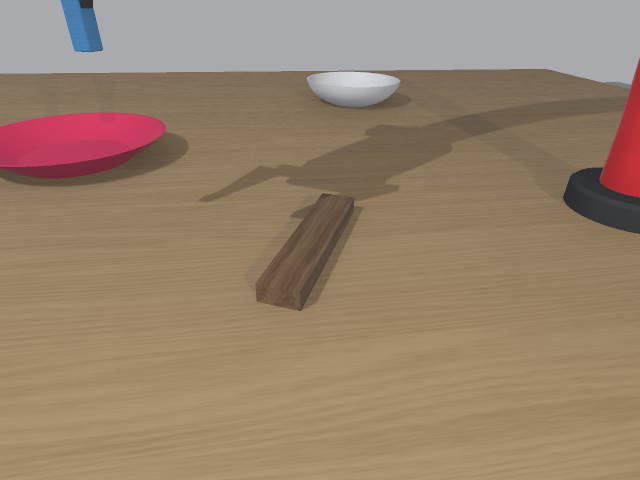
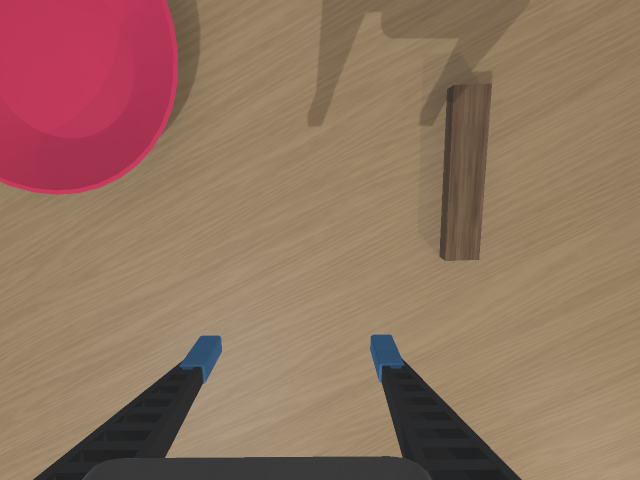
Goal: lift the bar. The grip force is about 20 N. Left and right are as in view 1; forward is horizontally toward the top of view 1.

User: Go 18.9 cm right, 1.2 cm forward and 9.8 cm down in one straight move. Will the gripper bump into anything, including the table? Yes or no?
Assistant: No
